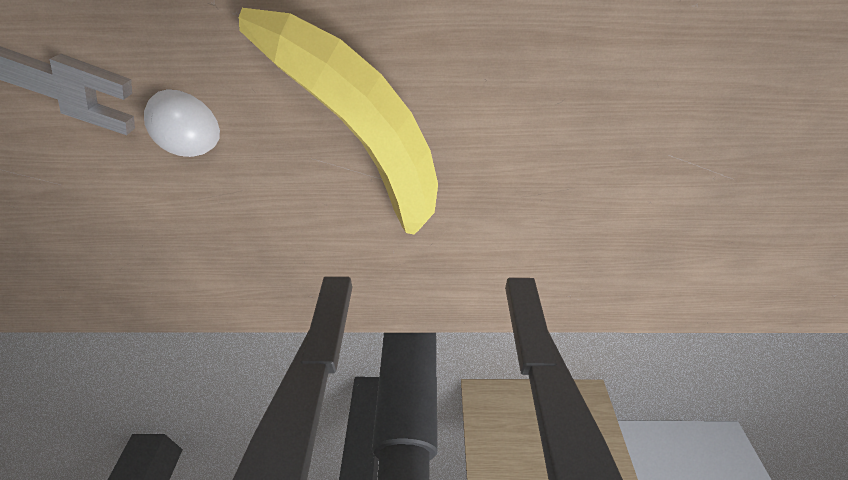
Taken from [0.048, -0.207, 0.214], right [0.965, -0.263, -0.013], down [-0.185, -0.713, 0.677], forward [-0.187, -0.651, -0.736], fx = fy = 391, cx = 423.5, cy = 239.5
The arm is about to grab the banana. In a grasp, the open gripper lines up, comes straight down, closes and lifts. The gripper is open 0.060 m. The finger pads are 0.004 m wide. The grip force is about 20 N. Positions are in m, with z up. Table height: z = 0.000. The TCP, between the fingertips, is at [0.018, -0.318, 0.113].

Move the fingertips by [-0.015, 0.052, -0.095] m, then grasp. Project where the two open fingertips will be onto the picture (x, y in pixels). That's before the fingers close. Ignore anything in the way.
[311, 73] and [434, 72]

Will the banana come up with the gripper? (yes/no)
no

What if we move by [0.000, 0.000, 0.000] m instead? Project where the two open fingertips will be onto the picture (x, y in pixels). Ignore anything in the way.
[351, 281] and [505, 282]

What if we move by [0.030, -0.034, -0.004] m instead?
[444, 312] and [581, 313]

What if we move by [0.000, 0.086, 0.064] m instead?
[13, 225] and [490, 227]

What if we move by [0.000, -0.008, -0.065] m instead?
[376, 198] and [490, 198]

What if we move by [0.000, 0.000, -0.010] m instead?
[355, 264] and [502, 265]

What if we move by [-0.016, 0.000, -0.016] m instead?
[322, 259] and [462, 260]

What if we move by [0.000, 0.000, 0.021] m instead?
[342, 328] and [514, 329]

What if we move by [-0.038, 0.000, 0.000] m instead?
[264, 297] and [411, 298]
